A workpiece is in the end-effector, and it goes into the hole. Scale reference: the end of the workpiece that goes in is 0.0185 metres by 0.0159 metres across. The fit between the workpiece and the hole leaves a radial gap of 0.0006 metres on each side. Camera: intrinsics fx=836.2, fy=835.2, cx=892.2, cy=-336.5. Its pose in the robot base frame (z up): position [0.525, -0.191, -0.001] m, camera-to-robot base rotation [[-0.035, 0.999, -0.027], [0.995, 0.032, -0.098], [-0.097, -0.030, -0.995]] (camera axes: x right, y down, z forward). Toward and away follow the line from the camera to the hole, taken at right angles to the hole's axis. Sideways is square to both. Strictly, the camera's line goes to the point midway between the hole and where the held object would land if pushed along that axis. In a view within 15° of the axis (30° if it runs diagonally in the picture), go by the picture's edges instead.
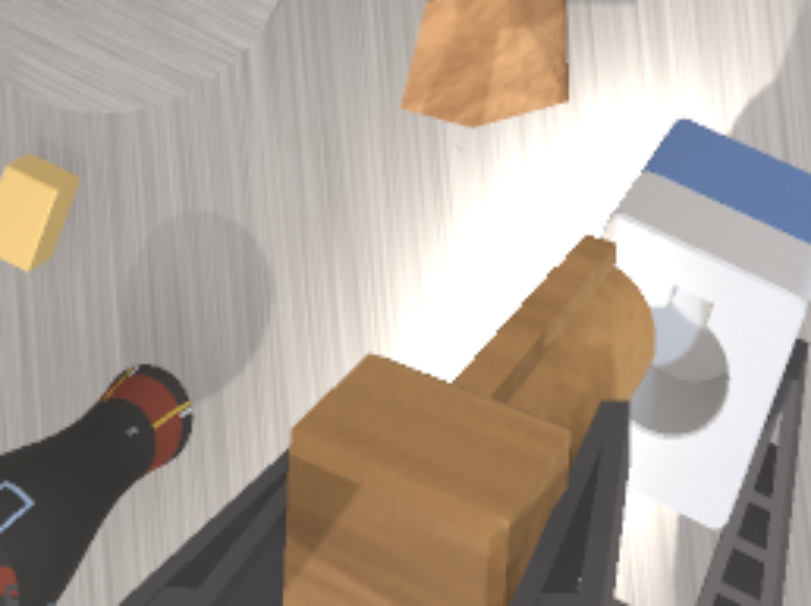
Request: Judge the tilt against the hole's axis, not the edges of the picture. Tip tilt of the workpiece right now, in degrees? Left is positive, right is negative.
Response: -6°
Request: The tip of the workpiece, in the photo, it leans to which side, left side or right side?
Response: right
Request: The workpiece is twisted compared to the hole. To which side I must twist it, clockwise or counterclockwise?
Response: Clockwise
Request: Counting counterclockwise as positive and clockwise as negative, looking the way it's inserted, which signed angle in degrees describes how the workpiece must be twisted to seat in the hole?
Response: -15°
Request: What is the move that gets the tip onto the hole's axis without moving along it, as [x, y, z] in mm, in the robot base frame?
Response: [16.6, 3.5, -0.5]
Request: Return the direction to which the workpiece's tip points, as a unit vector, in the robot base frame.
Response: [-0.08, 0.17, -0.98]
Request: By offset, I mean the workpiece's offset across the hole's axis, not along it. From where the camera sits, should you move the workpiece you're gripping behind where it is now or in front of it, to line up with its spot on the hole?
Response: Behind
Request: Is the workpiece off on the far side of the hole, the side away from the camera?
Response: No
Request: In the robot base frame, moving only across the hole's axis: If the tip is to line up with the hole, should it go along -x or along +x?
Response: +x
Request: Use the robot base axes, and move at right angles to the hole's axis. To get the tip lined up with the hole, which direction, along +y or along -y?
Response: +y
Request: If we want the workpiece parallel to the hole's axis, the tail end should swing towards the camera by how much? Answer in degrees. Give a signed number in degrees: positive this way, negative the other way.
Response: 6
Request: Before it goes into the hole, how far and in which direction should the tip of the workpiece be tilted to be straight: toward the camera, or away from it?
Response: 6° away from the camera
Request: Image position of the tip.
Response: (598, 319)
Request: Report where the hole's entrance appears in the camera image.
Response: (665, 372)
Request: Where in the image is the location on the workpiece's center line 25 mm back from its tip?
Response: (429, 544)
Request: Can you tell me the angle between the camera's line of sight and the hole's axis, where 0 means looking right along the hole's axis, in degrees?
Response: 44 degrees
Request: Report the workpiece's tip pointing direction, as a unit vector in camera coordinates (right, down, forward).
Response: [0.26, -0.04, 0.96]
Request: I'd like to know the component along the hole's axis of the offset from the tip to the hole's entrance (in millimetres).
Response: 12.8 mm
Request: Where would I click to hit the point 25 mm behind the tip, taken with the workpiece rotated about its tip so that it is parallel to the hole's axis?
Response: (464, 542)
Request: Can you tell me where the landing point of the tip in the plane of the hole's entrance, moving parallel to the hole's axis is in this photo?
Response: (643, 244)
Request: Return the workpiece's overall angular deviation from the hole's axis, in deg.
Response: 8 degrees
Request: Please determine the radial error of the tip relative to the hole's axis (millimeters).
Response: 17.0 mm
